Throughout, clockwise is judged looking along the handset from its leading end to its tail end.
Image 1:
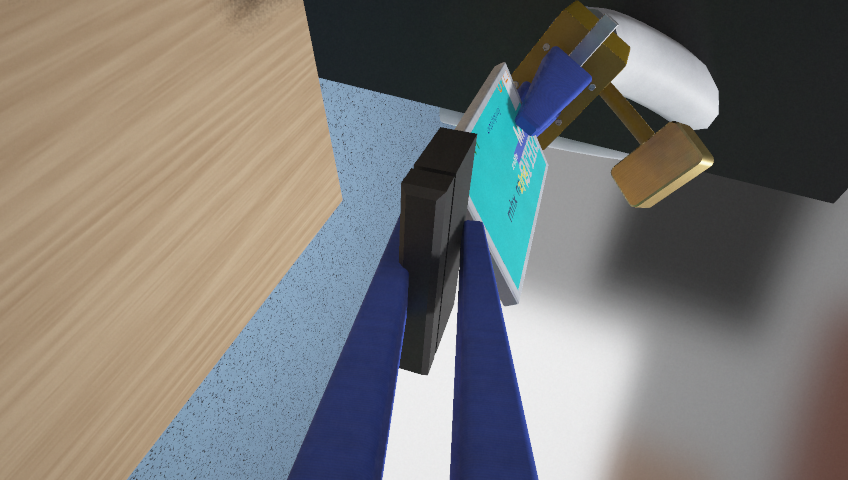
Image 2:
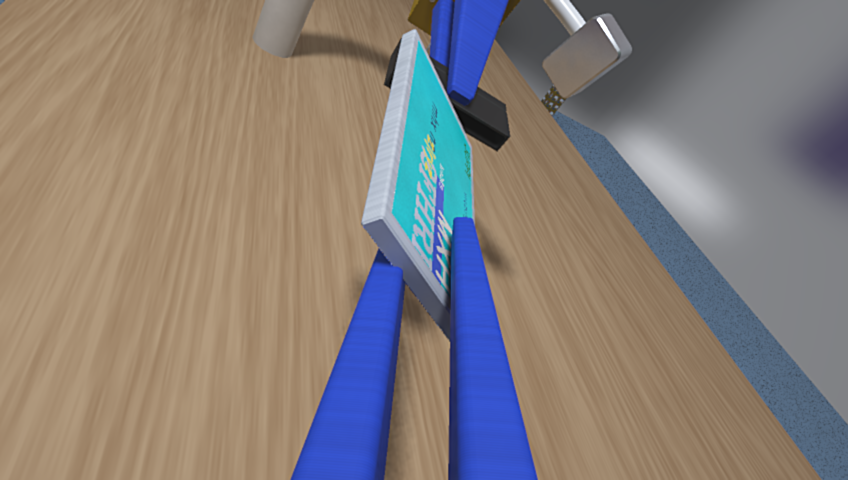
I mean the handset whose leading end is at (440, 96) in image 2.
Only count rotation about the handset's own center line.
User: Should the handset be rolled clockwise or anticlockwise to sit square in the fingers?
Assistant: anticlockwise

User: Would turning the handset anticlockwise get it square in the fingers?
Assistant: yes
